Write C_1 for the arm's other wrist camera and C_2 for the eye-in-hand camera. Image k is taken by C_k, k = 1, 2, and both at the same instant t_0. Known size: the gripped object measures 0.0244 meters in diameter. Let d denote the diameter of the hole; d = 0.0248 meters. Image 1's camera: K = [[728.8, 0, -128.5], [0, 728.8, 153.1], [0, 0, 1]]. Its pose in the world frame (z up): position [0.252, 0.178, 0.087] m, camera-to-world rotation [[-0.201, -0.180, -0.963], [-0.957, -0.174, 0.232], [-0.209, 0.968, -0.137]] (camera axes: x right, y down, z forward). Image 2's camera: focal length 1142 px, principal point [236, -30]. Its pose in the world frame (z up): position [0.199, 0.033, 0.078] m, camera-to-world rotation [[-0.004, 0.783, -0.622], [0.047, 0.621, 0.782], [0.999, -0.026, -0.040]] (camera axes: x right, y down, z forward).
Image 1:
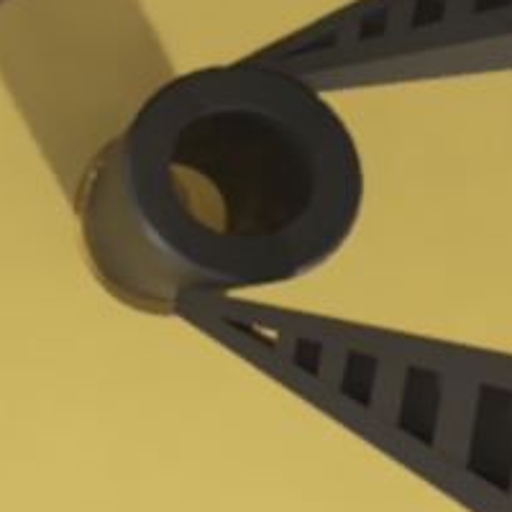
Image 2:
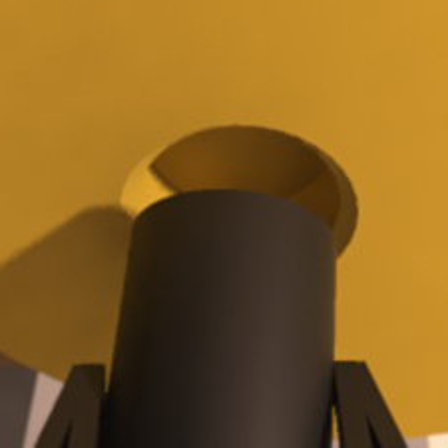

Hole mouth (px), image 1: [165, 219]
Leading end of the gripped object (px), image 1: [172, 213]
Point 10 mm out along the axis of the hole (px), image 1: [202, 217]
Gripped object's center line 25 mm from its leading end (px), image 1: [228, 177]
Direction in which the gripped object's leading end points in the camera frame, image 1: [0.14, 0.24, 0.96]
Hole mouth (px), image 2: [239, 214]
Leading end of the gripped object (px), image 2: [233, 241]
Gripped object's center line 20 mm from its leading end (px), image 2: [219, 411]
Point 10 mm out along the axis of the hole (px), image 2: [237, 279]
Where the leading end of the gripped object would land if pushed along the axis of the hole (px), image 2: [234, 219]
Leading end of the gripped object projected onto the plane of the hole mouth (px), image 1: [160, 214]
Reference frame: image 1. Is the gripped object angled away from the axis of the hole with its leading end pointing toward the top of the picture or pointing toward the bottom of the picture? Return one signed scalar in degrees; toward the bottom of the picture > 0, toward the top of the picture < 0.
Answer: 8
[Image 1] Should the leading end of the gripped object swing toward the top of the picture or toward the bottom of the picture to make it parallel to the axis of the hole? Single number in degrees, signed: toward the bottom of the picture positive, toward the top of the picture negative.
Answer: -8
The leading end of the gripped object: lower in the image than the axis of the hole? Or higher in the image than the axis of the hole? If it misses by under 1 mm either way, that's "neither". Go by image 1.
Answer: neither
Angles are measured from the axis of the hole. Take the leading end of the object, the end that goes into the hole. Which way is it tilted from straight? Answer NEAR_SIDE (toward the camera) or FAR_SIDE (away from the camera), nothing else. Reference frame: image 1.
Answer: FAR_SIDE
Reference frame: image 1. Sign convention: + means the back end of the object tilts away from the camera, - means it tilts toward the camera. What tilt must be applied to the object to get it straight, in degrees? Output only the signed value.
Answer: +14
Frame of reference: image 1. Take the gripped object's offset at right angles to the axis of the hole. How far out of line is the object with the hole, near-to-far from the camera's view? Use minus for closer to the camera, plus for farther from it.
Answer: -0.6 mm
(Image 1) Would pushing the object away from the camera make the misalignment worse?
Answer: No
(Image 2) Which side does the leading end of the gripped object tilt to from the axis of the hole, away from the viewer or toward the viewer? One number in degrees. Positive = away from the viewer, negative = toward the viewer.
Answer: -16
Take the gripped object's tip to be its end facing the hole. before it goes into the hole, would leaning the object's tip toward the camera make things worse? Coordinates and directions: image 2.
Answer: yes
